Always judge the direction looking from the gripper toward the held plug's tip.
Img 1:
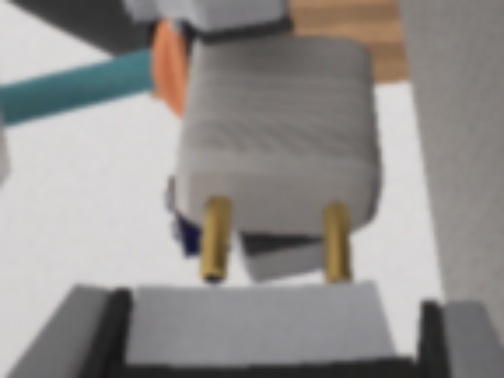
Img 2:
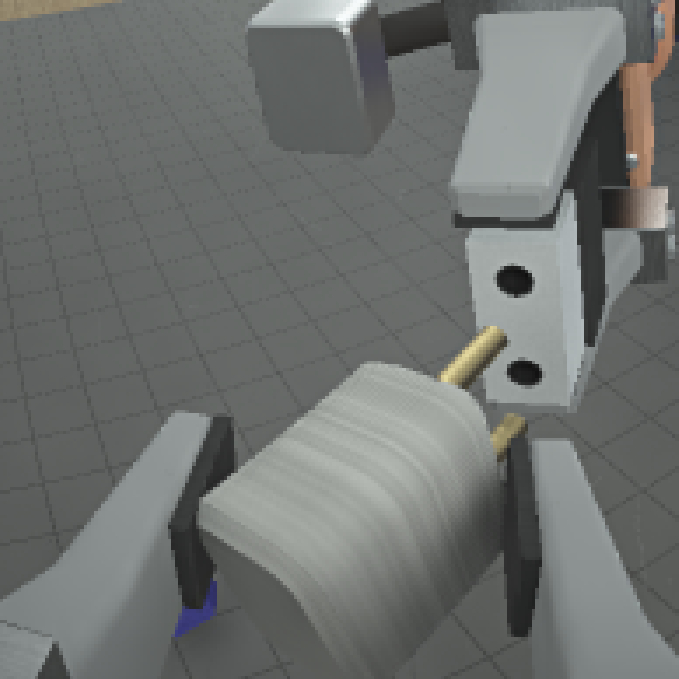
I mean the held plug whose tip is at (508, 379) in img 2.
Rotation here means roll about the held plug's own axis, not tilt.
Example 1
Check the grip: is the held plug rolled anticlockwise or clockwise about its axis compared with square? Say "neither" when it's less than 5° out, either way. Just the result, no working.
Anticlockwise

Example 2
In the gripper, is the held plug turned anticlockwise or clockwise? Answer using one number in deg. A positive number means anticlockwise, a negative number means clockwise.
17
